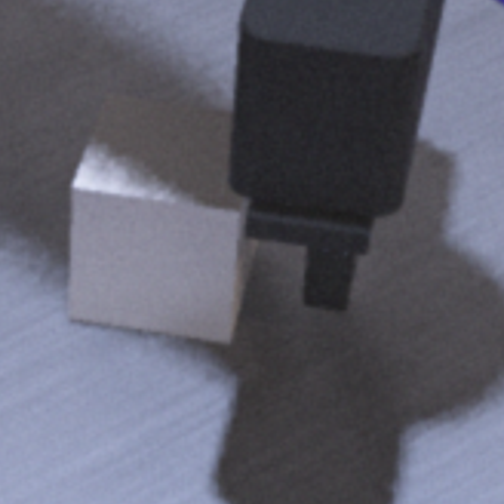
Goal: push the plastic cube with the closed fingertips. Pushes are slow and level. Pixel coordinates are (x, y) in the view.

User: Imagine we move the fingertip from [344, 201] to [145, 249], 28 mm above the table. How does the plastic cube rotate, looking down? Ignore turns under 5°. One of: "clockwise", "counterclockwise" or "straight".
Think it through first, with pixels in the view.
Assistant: In the view, it goes mostly left.
The center of mass is at [167, 217]. Projected to the push's height, it's at [169, 182].
The push's line passes below the center of mass.
Pushing left, below the center of mass, turns it clockwise.
Answer: clockwise
